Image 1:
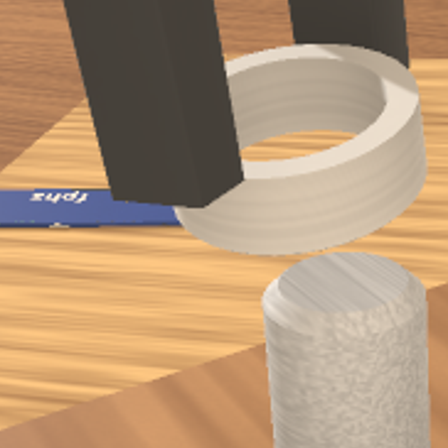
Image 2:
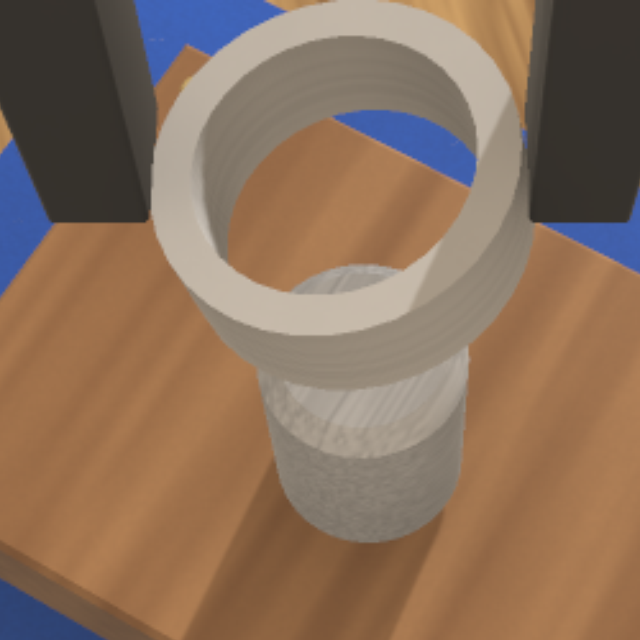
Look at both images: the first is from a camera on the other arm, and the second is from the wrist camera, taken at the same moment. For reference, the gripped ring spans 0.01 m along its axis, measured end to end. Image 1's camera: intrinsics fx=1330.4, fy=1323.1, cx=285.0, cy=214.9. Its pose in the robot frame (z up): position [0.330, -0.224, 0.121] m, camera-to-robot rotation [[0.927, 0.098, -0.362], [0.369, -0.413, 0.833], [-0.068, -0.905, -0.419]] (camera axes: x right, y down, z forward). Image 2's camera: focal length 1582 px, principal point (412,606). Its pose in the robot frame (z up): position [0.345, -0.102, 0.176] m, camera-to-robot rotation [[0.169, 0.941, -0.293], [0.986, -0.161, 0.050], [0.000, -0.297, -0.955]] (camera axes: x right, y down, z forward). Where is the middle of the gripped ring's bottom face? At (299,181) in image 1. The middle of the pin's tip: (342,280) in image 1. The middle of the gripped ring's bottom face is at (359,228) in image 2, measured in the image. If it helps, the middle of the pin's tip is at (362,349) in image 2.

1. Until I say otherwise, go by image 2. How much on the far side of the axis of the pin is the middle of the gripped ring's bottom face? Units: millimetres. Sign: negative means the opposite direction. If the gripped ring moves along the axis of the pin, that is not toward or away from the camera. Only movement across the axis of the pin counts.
+5.1
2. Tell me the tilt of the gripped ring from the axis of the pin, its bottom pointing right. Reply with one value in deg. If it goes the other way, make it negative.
+10.3
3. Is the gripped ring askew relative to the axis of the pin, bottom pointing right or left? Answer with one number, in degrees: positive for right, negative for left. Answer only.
+10.3
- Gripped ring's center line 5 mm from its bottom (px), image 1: (292,144)
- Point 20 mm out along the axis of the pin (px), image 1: (333,120)
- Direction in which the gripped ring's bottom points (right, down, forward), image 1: [0.15, 0.82, 0.55]
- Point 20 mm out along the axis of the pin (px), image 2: (354,230)
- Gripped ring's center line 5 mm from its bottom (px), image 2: (345,196)
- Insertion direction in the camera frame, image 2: [0.00, 0.30, 0.95]
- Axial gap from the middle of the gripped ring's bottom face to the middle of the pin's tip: 11.8 mm
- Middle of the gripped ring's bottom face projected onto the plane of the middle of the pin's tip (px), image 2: (363,297)
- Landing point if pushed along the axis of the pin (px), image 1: (305,272)
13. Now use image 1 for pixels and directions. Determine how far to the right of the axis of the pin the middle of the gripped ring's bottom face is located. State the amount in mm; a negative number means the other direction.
-4.3
